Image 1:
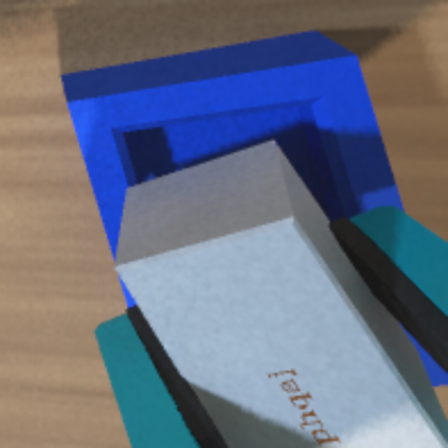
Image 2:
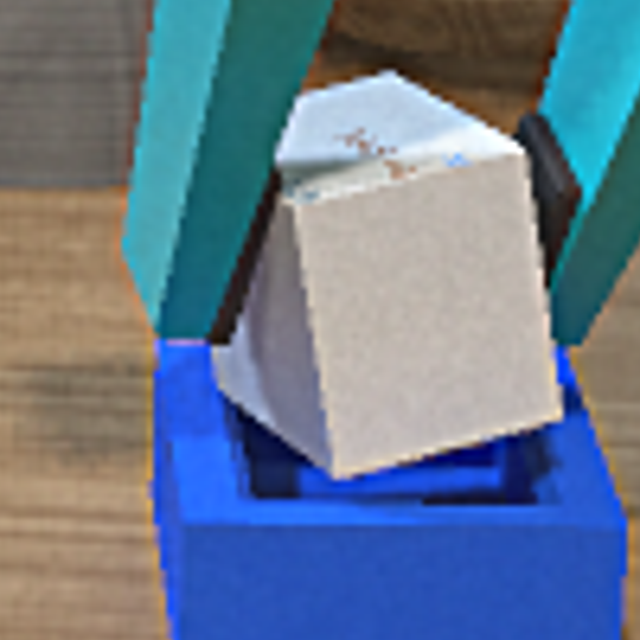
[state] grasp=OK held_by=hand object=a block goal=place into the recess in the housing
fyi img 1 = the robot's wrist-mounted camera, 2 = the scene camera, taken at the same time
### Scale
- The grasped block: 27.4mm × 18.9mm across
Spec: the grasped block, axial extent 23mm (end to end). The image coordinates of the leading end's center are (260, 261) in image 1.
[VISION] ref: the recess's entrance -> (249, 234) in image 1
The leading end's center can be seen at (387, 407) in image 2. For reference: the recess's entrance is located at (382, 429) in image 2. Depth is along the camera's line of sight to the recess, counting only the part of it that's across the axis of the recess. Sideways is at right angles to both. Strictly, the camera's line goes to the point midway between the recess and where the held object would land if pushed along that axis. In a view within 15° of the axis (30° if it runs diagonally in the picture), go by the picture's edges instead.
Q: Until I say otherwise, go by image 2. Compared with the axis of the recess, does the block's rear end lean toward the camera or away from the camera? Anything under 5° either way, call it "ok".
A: ok
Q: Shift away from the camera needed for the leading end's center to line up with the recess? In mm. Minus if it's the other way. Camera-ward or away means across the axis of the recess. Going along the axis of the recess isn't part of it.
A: 2.2
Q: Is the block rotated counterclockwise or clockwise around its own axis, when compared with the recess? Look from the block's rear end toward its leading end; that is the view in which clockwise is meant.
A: counterclockwise
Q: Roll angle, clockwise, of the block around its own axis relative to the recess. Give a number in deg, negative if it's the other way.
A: -16
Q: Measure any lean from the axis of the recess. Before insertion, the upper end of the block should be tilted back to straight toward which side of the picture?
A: Right
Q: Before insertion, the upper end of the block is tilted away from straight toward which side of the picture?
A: Left
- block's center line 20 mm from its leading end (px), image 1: (275, 353)
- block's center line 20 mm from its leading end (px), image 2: (350, 165)
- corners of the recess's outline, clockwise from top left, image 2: (230, 364), (501, 367), (543, 499), (255, 496)
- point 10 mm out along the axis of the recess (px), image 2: (388, 309)
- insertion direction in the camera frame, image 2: [-0.04, 0.92, 0.39]
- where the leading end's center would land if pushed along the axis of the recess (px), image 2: (385, 439)
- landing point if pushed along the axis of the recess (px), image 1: (254, 250)
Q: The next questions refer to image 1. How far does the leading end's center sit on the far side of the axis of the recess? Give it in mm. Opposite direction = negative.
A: 2.2
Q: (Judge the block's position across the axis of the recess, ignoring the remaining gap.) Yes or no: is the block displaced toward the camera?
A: No
